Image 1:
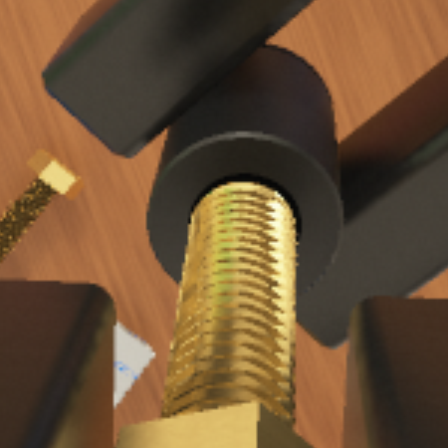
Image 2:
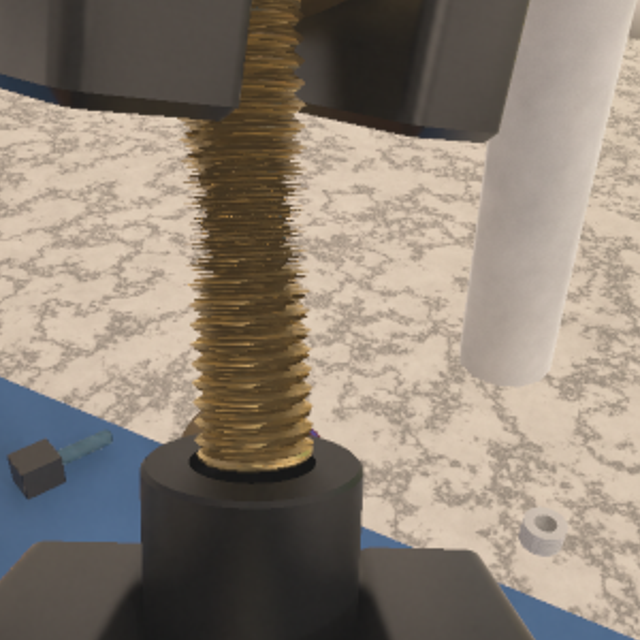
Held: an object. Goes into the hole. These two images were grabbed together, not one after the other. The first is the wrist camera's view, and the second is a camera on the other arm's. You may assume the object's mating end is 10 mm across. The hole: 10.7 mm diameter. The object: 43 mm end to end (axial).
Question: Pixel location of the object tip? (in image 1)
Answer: [243, 225]
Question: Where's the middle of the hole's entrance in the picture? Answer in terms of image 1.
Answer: [245, 225]
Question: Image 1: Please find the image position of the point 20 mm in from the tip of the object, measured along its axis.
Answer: [232, 357]
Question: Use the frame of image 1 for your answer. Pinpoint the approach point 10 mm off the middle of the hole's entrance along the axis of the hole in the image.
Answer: [240, 277]
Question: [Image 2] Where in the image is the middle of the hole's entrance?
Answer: [252, 460]
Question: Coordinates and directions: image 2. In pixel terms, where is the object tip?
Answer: [255, 456]
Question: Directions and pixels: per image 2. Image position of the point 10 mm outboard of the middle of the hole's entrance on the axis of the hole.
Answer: [253, 343]
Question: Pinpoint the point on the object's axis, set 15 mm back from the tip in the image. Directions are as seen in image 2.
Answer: [248, 276]
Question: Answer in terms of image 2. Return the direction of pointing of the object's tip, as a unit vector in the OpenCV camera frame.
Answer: [0.03, 0.98, 0.19]
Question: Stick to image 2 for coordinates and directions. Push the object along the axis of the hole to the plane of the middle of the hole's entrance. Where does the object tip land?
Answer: [255, 460]
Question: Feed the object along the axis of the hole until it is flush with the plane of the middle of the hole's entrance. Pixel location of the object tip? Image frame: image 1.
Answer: [243, 223]
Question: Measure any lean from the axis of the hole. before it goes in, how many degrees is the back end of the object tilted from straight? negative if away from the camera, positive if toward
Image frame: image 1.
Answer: -4.2°
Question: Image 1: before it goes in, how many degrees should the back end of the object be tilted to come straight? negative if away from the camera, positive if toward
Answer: +4.2°
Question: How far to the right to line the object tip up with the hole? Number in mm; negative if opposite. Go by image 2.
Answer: 0
